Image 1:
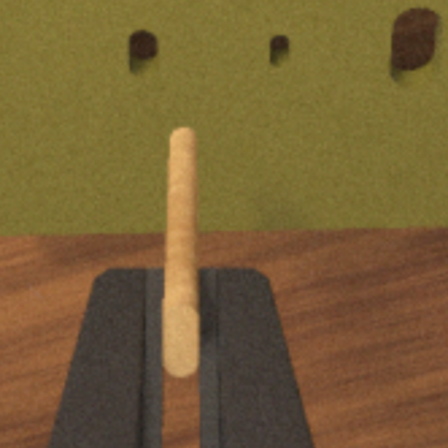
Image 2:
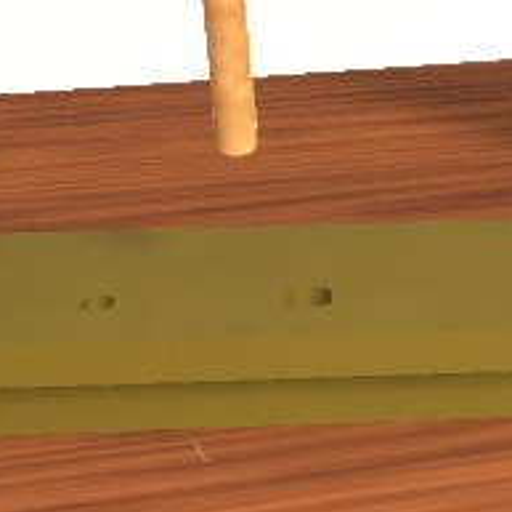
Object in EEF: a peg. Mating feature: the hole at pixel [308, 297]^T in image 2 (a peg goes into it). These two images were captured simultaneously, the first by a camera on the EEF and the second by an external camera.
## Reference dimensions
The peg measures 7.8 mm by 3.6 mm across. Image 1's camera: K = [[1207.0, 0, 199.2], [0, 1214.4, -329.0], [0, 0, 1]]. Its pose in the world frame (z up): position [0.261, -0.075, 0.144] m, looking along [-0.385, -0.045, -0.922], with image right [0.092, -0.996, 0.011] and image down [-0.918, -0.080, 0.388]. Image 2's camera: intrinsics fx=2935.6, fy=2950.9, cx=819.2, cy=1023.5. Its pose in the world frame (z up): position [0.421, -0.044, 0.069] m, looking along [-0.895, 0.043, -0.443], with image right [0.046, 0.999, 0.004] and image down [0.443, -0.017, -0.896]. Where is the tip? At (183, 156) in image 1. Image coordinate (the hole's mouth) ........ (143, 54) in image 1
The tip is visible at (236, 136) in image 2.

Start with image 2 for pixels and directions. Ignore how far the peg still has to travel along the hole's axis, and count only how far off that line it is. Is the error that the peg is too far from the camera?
Yes
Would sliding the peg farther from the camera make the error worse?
Yes
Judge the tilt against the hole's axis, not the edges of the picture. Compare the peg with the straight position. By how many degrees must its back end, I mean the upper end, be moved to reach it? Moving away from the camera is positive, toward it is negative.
+16.7°
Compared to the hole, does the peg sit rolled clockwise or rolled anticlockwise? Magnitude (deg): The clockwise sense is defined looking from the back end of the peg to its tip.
1.4° clockwise
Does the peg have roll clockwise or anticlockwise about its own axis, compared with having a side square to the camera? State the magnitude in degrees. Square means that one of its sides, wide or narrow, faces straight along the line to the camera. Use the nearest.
3.7° clockwise
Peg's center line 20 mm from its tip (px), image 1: (182, 243)
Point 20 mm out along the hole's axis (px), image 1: (138, 163)
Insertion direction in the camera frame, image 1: [-0.01, -0.39, 0.92]
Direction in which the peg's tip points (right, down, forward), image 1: [-0.01, -0.11, 0.99]
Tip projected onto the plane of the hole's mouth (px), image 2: (248, 286)
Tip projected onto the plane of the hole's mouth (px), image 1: (183, 82)
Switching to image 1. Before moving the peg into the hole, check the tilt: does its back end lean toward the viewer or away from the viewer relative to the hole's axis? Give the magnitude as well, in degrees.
16.7° toward
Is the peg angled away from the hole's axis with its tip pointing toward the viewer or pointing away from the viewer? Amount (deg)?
16.7° away
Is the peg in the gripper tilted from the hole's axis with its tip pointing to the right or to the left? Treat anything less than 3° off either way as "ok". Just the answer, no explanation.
ok
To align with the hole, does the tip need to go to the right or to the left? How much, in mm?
5.8 mm left
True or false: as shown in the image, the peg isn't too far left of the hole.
True
